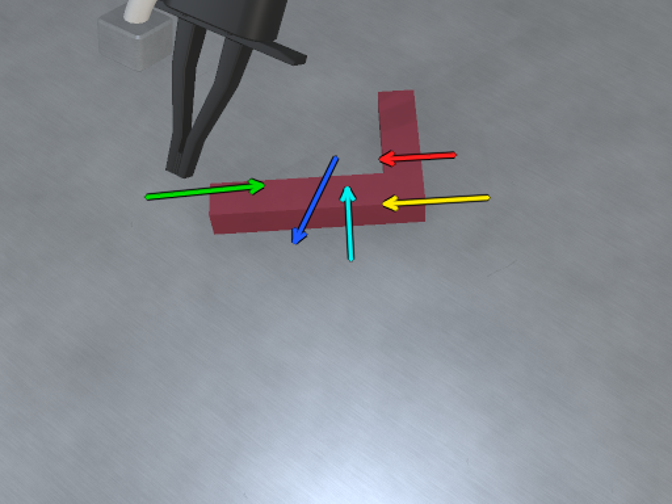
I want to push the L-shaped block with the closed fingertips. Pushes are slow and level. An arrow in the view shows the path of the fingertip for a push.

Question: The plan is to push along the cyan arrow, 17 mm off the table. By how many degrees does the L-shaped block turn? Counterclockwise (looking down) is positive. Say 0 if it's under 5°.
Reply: 0
